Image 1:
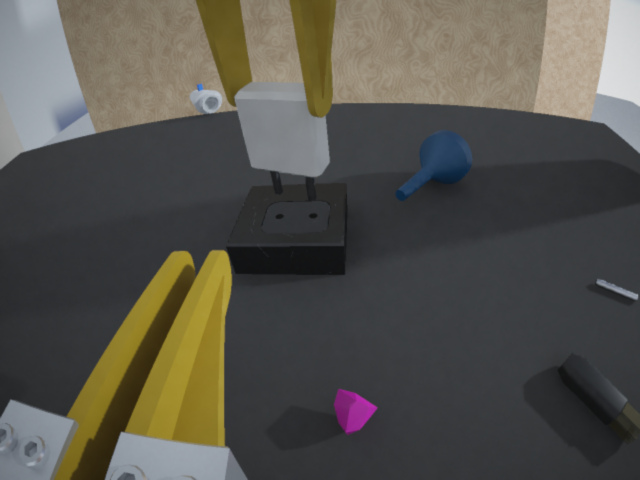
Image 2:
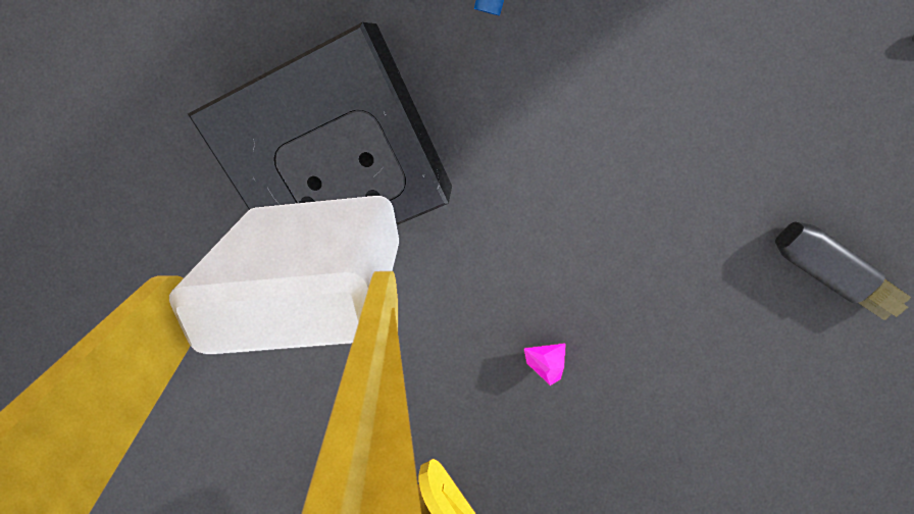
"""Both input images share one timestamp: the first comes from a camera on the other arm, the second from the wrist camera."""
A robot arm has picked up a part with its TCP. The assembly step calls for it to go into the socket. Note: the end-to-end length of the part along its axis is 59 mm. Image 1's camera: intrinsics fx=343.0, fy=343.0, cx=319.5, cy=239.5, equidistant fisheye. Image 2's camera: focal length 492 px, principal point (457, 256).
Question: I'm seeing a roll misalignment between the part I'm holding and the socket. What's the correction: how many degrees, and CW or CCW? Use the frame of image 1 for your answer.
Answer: 18° CCW
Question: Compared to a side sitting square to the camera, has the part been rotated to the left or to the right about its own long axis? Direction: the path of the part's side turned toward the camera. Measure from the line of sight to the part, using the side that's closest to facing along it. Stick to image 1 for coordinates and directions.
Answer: left
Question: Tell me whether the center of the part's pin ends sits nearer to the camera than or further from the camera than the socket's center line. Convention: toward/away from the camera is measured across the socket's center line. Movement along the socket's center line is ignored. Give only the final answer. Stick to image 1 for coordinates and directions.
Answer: nearer
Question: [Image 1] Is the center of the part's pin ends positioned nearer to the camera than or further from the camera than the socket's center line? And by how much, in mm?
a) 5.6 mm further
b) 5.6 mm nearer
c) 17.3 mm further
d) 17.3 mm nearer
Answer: b
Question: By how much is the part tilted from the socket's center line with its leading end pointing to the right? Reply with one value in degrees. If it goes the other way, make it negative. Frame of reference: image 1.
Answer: +1
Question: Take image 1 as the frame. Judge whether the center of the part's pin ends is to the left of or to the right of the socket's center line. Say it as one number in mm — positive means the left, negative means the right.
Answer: -1.2
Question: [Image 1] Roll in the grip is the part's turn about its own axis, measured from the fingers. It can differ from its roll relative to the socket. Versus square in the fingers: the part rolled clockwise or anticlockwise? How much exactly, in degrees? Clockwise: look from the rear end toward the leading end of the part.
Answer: anticlockwise, 5 degrees
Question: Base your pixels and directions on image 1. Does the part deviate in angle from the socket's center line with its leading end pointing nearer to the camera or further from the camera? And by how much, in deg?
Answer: further, 5 degrees
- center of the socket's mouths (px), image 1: (296, 216)
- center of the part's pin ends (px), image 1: (295, 195)
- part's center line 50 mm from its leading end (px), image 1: (279, 106)
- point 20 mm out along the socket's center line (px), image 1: (291, 185)
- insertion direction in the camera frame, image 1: [0.08, 0.75, 0.65]
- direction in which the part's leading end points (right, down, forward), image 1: [0.09, 0.69, 0.72]
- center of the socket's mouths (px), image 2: (340, 171)
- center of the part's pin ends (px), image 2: (340, 199)
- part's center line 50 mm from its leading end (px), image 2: (285, 295)
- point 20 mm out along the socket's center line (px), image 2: (321, 189)
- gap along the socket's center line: 16.9 mm
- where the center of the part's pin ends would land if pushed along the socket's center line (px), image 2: (354, 183)
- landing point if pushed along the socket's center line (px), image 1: (299, 221)
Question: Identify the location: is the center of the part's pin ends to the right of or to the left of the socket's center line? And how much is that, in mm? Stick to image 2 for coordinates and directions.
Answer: right, 4.3 mm
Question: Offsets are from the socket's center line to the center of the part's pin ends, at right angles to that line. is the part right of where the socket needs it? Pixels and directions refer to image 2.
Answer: yes
